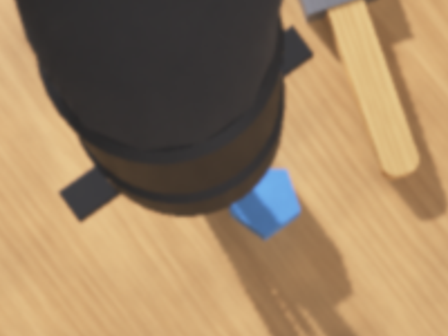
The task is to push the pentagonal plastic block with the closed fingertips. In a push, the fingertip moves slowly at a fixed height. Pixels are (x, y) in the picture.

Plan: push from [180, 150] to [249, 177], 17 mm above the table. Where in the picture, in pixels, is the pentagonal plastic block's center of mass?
[264, 202]

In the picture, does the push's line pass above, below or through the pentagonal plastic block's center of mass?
Above it

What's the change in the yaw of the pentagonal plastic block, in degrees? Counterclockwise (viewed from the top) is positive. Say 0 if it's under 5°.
-19
